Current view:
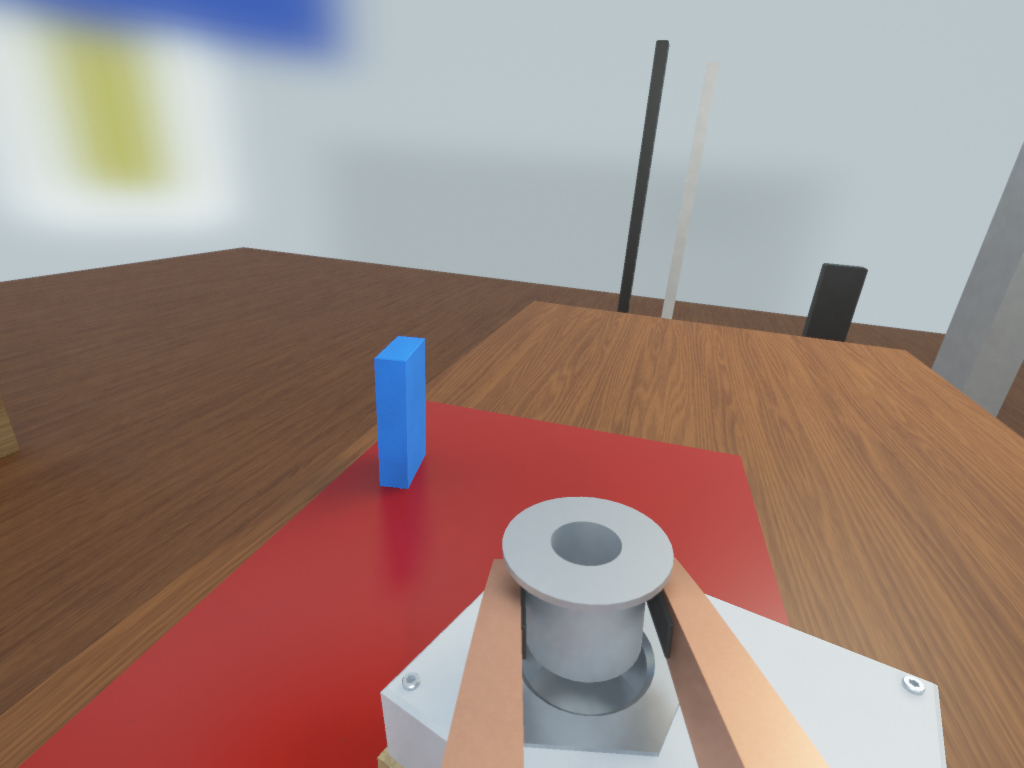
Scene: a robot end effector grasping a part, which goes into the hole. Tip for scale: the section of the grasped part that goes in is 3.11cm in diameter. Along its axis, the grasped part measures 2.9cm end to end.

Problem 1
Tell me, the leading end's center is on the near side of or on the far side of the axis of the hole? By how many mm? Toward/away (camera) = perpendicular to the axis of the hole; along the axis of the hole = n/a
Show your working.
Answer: Leading end at [582, 631], hole at [583, 649]
Gap along the axis ≈ 4.6 mm
Pushed straight in, it lands at [581, 644]
Its miss has a component of 5.3 px to the far side
Scale that way ≈ 3.02 px/mm
Offset = 5.3 / 3.02 = 1.8 mm
=> 1.8 mm to the far side

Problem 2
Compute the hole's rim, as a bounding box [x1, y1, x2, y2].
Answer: [520, 603, 647, 708]

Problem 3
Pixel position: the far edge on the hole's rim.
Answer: [584, 603]

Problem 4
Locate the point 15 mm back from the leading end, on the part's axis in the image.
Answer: [584, 586]

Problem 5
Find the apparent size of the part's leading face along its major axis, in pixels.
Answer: 118

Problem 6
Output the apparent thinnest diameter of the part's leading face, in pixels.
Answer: 90

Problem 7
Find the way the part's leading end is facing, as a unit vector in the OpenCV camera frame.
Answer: [0.01, 0.94, 0.34]

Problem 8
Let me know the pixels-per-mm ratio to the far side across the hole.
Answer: 3.1

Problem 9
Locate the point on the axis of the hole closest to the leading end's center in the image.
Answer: [583, 636]

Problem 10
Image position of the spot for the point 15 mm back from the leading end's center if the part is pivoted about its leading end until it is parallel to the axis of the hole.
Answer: [584, 586]

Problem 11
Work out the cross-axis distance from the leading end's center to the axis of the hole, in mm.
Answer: 1.8

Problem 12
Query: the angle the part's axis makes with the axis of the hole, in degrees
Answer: 0
